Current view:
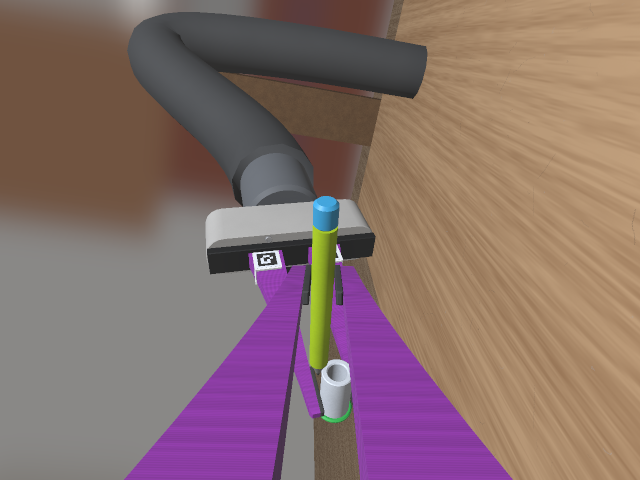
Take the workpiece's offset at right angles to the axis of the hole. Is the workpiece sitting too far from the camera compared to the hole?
No

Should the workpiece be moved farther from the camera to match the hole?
Yes

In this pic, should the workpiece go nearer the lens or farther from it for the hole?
Farther

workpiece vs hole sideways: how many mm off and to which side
8.6 mm, left

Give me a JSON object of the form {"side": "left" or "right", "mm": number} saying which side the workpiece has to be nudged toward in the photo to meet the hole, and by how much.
{"side": "right", "mm": 8.6}

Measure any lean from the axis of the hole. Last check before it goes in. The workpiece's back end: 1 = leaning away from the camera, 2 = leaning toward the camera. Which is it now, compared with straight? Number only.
2
